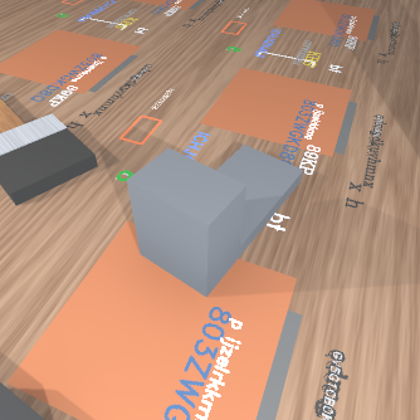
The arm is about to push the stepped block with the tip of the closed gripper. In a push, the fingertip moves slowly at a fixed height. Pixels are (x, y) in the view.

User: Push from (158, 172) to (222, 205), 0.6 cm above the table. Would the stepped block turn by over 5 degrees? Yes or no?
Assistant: Yes
